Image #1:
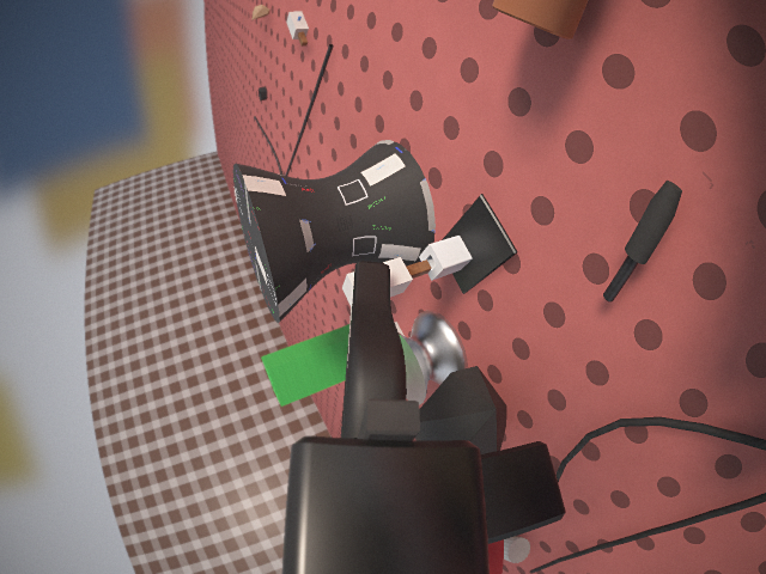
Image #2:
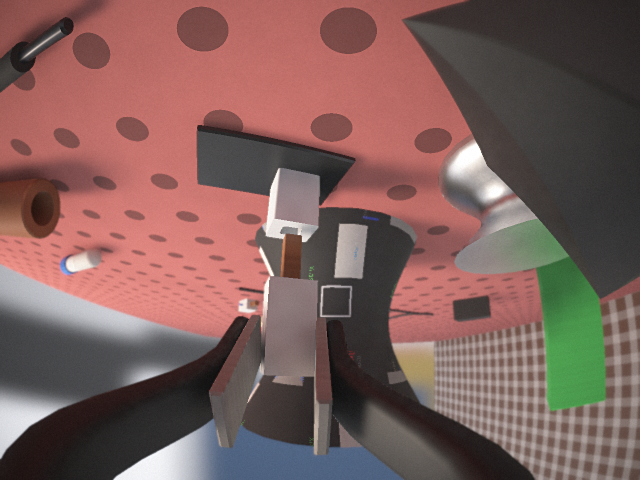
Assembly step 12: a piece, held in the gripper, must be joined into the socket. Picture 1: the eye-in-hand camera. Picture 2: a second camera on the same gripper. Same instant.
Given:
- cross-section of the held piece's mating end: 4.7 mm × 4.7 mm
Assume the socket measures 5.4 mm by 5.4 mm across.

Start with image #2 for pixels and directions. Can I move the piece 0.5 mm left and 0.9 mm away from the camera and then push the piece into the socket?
No. Roll the piece 3.5° clockwise, as seen from its tail end. Then make that move, and guide it straight in.
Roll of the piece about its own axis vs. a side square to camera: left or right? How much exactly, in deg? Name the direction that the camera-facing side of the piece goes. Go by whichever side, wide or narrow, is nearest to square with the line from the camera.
Unclear from this view: probably between 10.0° left and 18.0° right. I'd look again from closer, or from another side.
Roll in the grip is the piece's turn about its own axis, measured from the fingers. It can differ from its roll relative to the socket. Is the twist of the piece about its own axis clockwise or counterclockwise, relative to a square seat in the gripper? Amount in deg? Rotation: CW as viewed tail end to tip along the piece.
Can't tell exactly from this view: probably between 28.0° clockwise and 0.0°. A closer look or another angle would help.
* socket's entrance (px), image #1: x=430, y=262
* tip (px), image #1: x=427, y=266
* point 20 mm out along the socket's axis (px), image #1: x=391, y=276
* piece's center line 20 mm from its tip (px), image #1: x=387, y=280
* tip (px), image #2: x=292, y=237
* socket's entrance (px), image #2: x=290, y=231
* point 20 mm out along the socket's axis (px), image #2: x=286, y=301
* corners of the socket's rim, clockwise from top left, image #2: x=283, y=226, x=302, y=229, x=297, y=236, x=279, y=233
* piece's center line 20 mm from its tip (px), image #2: x=288, y=309
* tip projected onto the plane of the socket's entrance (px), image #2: x=292, y=230
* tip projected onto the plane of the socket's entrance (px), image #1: x=431, y=265
